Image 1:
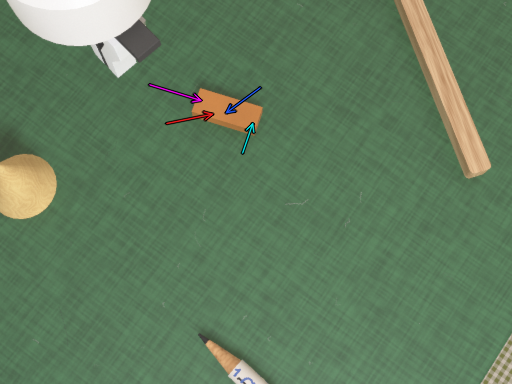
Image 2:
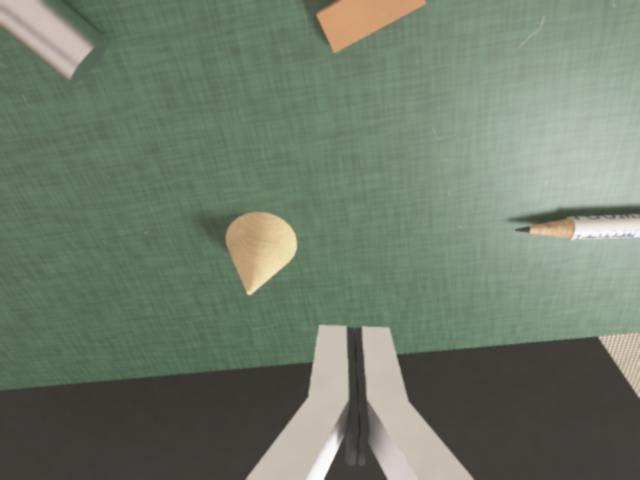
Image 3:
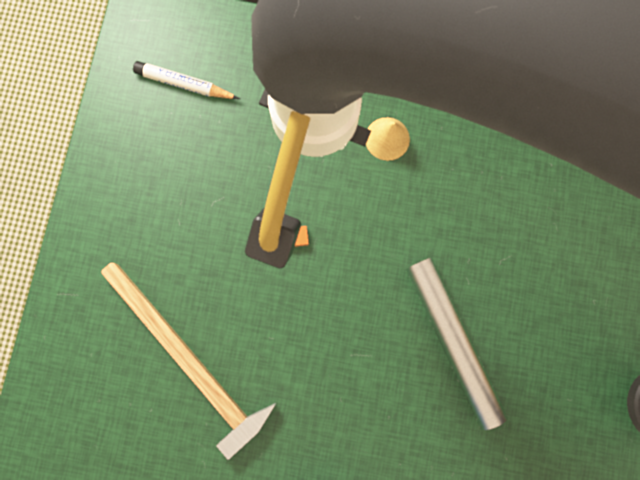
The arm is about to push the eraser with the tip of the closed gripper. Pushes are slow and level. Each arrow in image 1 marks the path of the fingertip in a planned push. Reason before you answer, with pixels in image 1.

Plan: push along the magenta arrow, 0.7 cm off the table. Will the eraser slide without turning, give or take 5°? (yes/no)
Center of mass: [227, 111]
Path: [149, 84] to [200, 100]
Looking along the push, its line passes 0.3 cm left of the center of mass.
That leaves almost no lever to turn it.
Answer: yes
